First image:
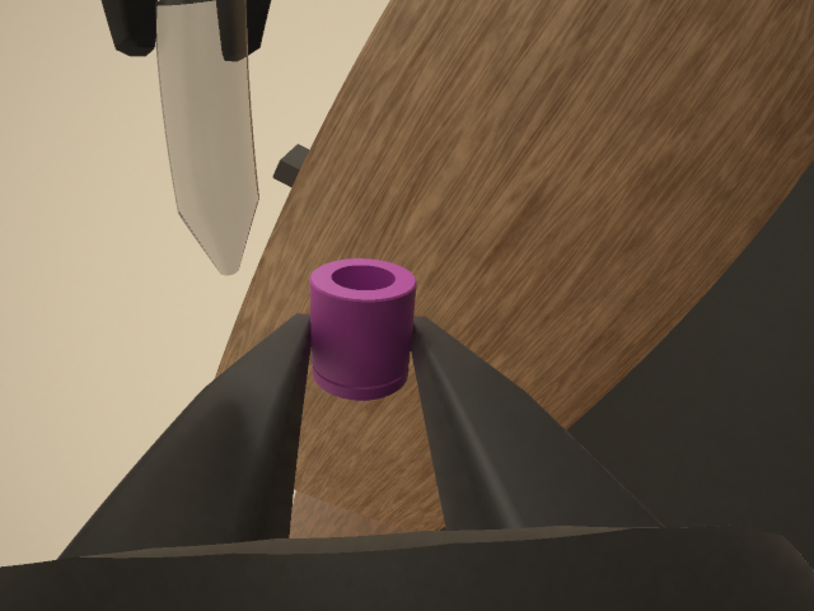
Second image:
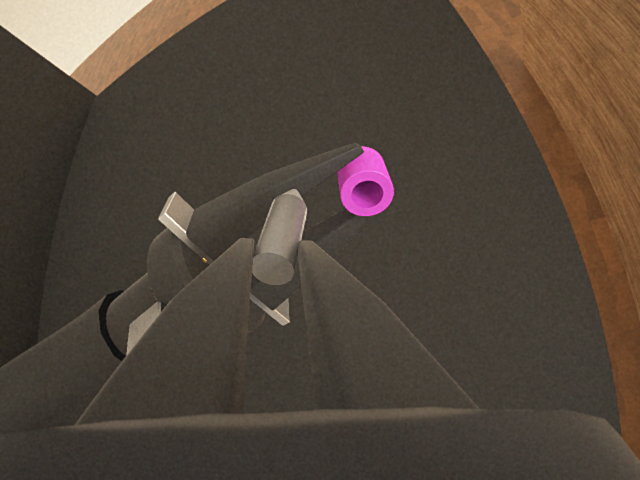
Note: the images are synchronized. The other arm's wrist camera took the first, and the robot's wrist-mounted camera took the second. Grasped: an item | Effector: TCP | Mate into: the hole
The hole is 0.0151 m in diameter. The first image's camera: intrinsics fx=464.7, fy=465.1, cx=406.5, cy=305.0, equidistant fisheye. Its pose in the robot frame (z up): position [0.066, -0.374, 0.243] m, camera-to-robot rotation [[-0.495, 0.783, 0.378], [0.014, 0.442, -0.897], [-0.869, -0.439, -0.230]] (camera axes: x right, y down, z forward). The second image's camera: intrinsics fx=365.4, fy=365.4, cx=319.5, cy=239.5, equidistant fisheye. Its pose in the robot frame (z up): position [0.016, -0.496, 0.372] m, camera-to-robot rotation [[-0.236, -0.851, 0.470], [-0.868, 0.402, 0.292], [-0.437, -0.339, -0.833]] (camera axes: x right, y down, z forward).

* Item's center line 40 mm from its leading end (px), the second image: (276, 254)
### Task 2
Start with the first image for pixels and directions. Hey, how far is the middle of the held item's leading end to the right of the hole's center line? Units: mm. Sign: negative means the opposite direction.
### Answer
-27.7
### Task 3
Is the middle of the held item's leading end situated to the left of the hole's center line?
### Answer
Yes
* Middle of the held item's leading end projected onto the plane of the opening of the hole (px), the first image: (234, 321)
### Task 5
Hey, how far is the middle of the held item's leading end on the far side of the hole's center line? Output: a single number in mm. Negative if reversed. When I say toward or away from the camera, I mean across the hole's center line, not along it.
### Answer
-20.1
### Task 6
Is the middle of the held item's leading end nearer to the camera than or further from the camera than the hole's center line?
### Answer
Nearer
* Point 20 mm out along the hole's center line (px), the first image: (367, 193)
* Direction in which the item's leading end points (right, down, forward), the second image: [0.10, -0.62, 0.78]
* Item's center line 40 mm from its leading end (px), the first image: (201, 44)
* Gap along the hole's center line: 10.4 mm
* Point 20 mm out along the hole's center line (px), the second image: (373, 219)
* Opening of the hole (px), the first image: (363, 277)
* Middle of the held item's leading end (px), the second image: (294, 192)
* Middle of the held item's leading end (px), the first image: (229, 270)
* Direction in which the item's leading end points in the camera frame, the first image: [-0.02, 0.84, 0.54]
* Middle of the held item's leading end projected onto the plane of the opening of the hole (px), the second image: (294, 180)
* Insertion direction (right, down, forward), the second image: [-0.03, -0.62, 0.78]
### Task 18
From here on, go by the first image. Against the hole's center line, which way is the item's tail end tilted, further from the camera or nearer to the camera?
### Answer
Nearer
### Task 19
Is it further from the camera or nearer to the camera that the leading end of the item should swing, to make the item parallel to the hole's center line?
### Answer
Nearer
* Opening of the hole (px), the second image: (367, 194)
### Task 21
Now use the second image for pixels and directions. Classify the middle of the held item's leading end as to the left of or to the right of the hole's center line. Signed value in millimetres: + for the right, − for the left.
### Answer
-32.3
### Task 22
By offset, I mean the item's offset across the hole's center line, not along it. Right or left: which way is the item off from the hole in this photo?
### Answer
It's off to the left.
